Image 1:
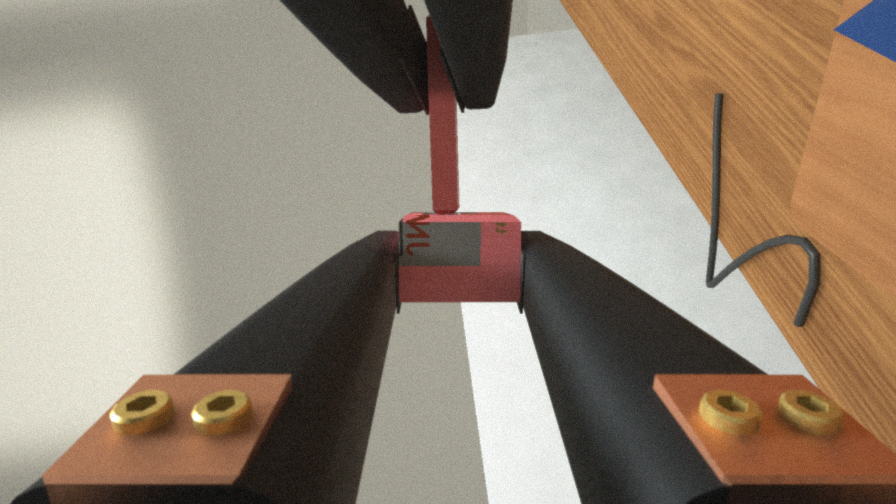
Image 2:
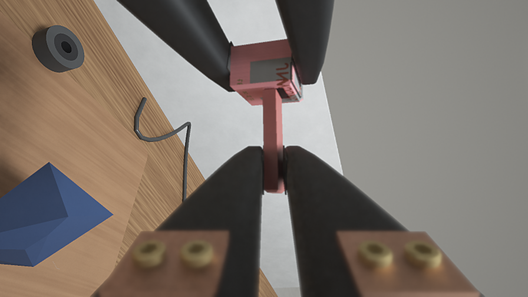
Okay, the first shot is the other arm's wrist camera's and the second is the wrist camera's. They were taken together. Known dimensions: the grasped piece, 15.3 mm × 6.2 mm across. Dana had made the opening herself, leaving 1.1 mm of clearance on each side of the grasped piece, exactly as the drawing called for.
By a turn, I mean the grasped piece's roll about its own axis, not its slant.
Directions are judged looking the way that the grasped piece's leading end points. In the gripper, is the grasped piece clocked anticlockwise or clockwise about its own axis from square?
anticlockwise
